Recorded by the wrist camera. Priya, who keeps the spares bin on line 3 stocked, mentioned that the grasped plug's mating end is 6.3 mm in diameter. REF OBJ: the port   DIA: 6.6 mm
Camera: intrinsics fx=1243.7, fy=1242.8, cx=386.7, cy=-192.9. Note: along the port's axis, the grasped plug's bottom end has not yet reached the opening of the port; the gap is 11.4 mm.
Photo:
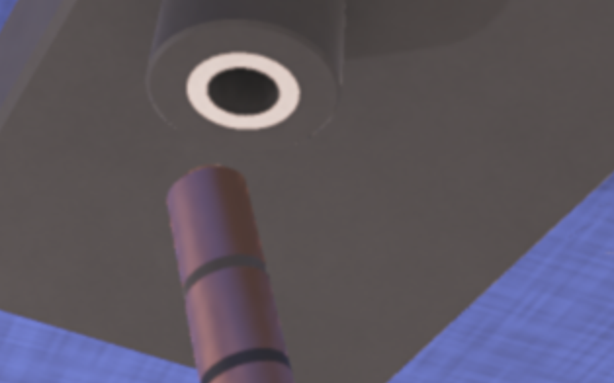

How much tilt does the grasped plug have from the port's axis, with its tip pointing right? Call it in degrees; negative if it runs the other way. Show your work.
Tip at [205, 183]
10 mm back along its center line: [228, 292]
If it were straight, that would be at [187, 296]
The difference has a component of 39.7 px right
At about 13.61 px/mm, that's 39.7 / 13.61 = 2.9 mm
Its rear end leans asin(2.9 / 10) = 17° that way, so its tip points left
Answer: -17
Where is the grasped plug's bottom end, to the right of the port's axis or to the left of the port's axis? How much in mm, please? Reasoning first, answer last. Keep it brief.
Tip at [205, 183], port at [243, 91]
Gap along the axis ≈ 11.4 mm
Pushed straight in, it lands at [222, 74]
Its miss has a component of 23.5 px left
Scale that way ≈ 11.41 px/mm
Offset = 23.5 / 11.41 = 2.1 mm
Answer: 2.1 mm left
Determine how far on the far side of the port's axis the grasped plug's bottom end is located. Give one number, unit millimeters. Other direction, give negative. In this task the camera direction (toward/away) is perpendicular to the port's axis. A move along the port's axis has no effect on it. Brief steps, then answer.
Tip at [205, 183], port at [243, 91]
Gap along the axis ≈ 11.4 mm
Pushed straight in, it lands at [222, 74]
Its miss has a component of 14.7 px to the near side
Scale that way ≈ 7.62 px/mm
Offset = 14.7 / 7.62 = 1.9 mm
Answer: -1.9
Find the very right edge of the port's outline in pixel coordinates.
[280, 96]
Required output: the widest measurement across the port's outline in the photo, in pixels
75
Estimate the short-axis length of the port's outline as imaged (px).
50
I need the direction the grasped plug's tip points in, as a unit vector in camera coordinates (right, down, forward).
[-0.28, -0.58, 0.76]
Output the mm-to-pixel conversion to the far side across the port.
7.5
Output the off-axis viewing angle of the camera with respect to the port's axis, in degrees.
49
